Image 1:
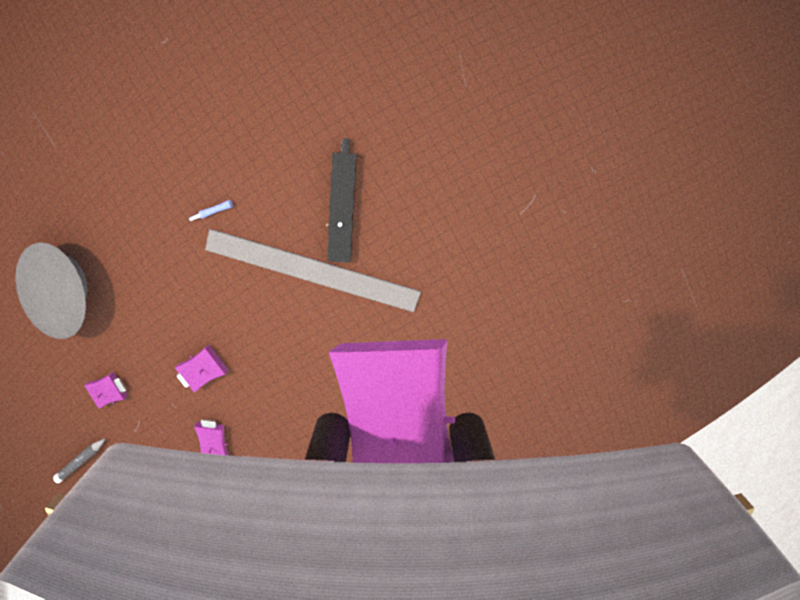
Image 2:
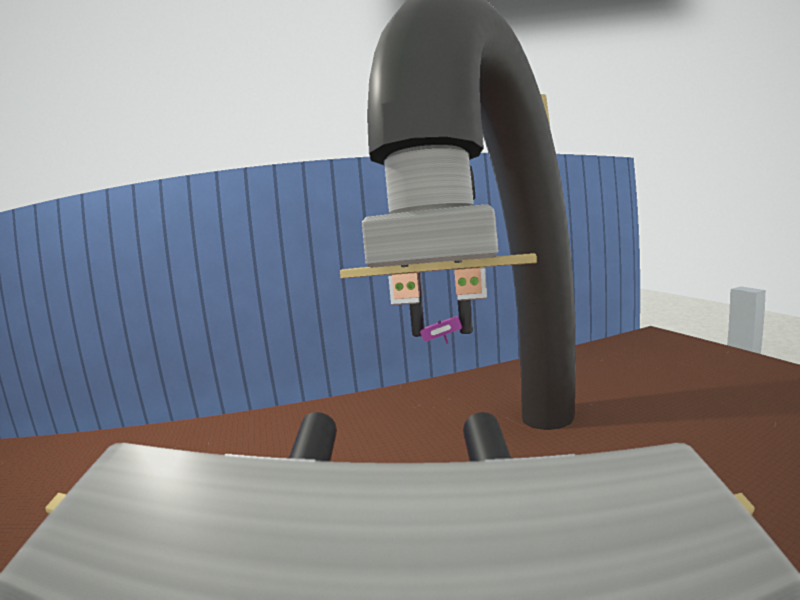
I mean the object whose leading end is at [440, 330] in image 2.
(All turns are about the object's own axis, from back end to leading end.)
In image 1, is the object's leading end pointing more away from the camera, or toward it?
away

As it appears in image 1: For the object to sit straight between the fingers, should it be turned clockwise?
no
